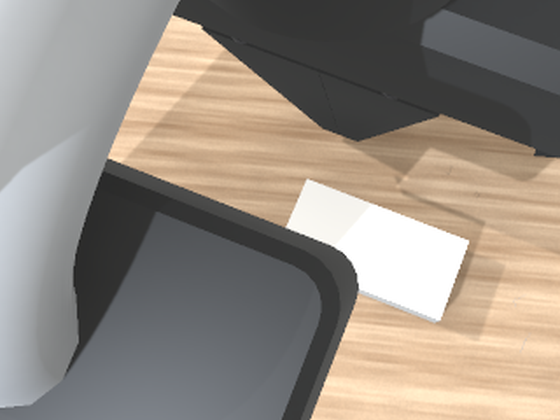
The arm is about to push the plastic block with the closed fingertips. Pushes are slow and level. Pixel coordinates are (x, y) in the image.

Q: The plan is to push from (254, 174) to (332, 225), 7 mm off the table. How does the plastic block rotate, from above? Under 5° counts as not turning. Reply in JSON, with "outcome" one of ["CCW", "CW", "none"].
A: {"outcome": "none"}
